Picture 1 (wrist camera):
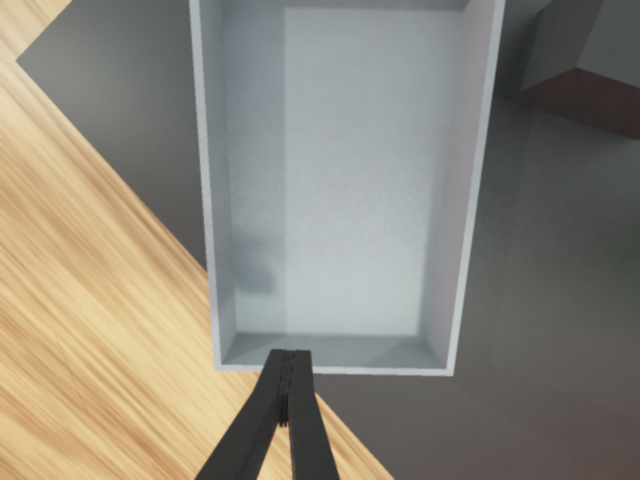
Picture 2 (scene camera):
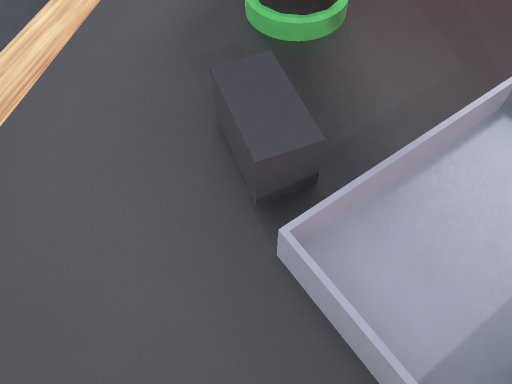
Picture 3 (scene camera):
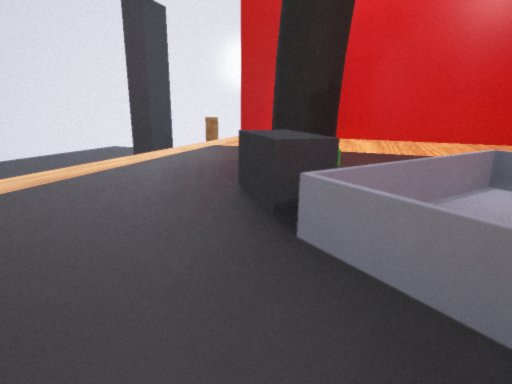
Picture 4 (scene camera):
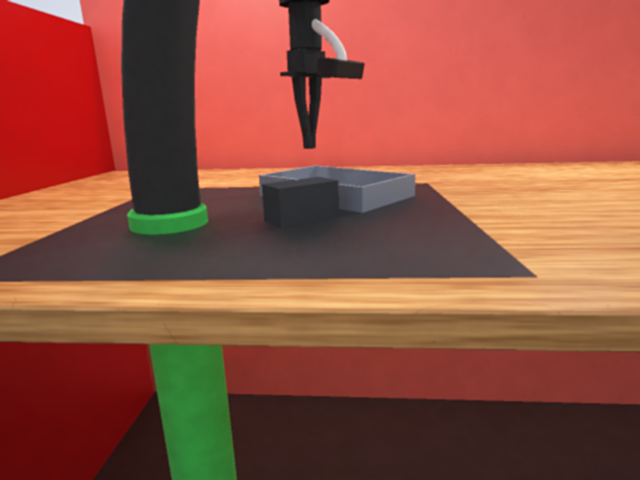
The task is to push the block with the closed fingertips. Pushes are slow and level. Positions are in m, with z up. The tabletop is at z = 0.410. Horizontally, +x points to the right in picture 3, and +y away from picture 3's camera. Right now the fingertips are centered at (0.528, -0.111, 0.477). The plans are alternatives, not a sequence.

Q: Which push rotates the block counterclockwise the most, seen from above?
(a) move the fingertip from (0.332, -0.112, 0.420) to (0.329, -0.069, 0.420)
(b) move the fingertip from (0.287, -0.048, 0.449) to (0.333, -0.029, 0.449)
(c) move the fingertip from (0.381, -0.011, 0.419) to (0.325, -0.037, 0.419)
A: (c)

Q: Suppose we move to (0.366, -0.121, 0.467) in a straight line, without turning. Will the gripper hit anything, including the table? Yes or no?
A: No

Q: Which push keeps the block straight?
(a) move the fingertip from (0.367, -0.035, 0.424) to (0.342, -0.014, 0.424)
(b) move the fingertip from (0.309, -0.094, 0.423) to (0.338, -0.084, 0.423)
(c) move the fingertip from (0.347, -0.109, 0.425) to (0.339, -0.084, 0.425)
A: (c)

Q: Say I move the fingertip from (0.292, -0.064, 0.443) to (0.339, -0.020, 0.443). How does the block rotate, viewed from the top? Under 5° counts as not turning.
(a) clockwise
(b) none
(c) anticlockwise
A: a

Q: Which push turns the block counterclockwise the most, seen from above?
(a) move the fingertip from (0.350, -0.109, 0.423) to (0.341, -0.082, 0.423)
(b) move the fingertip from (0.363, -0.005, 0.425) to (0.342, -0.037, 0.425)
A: (b)
